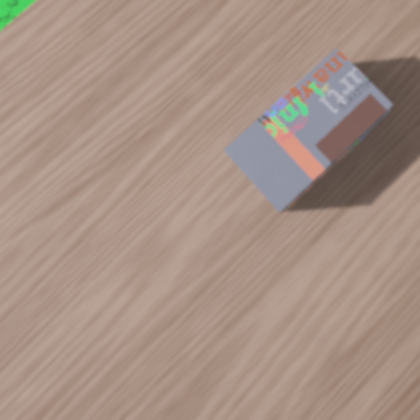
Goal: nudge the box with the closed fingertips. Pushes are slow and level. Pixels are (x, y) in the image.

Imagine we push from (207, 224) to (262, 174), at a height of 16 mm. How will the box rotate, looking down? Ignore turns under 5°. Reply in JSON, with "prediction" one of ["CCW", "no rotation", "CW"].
{"prediction": "no rotation"}
